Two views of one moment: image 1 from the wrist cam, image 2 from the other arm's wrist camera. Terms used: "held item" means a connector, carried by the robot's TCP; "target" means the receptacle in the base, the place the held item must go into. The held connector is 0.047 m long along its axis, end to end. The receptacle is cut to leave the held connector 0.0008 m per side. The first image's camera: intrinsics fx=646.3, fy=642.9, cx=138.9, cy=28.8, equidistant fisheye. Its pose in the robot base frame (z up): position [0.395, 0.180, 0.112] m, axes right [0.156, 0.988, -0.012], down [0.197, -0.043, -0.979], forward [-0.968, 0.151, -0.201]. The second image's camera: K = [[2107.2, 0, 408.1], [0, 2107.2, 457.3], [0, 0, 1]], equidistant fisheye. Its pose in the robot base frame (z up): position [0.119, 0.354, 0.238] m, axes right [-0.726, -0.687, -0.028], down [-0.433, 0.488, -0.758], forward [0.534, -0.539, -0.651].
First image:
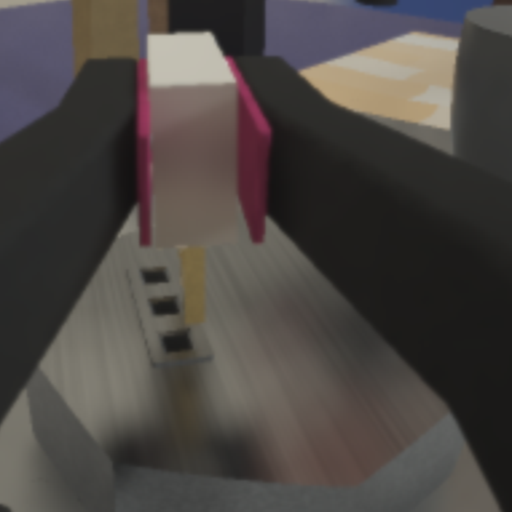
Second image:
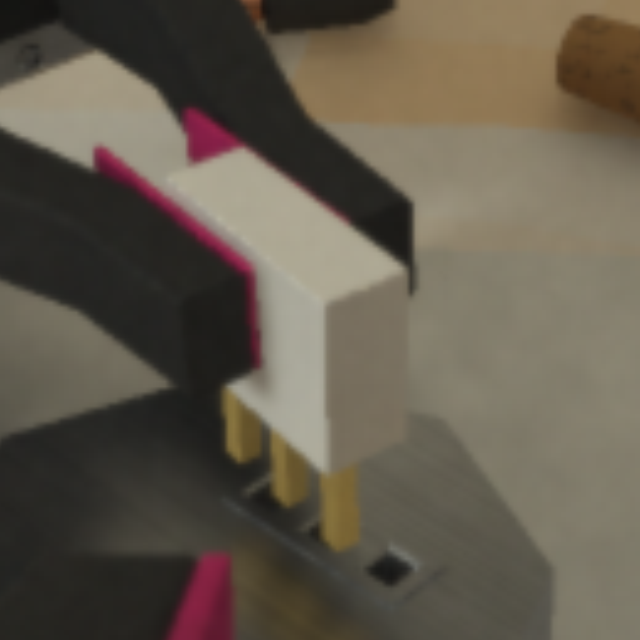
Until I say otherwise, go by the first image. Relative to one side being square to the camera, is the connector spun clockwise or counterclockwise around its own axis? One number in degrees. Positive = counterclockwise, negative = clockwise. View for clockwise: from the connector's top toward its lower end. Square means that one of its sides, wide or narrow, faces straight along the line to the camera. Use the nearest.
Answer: 3
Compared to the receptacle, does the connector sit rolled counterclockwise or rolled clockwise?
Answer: clockwise
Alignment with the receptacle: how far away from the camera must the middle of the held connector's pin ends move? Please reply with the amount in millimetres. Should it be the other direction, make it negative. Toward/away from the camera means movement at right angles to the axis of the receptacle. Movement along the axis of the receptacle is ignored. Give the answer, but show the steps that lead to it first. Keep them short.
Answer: The first image: lower end at (190, 282), receptacle at (165, 305)
The second image: lower end at (291, 495), receptacle at (330, 527)
Let g be the gap along the axis, d the offset away from the first image's camera, and s the offset to the right in the first image
s ≈ 4.9 mm
In the first image it looks 4.7 mm out along the axis: 0.81 g + 0.59 d - 0.01 s = 4.7
In the second image it looks 4.9 mm out along the axis: 0.74 g - 0.59 d - 0.33 s = 4.9
Solving: g = 7.3 mm, d = -1.9 mm
So: 1.9
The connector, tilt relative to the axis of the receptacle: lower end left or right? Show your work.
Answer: Lower end at (190, 282)
30 mm back along its center line: (187, 145)
If it were straight, that would be at (193, 145)
The difference has a component of 6.0 px left
At about 5.52 px/mm, that's 6.0 / 5.52 = 1.1 mm
Its top leans asin(1.1 / 30) = 2° that way, so its lower end points right
So: right
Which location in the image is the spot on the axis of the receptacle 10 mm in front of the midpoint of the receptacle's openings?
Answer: (165, 266)
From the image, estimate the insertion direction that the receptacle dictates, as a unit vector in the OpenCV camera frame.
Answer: [0.01, 0.98, 0.20]
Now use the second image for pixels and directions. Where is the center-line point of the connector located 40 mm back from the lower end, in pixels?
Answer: (282, 265)
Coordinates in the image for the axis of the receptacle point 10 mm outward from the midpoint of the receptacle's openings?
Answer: (326, 475)
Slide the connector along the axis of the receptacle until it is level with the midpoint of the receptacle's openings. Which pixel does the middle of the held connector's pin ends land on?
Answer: (294, 533)
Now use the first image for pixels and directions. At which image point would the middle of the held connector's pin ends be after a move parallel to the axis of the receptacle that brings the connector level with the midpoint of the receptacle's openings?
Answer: (189, 311)
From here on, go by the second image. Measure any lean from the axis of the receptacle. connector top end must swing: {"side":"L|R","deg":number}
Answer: {"side":"L","deg":2}
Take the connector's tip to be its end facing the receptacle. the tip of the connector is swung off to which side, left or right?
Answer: left
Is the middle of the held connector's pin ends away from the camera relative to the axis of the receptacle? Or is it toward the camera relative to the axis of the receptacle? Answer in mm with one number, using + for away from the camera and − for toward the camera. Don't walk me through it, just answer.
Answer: -0.7
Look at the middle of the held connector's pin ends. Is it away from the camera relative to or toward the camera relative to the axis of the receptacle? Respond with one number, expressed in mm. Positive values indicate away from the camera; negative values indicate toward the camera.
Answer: -0.7
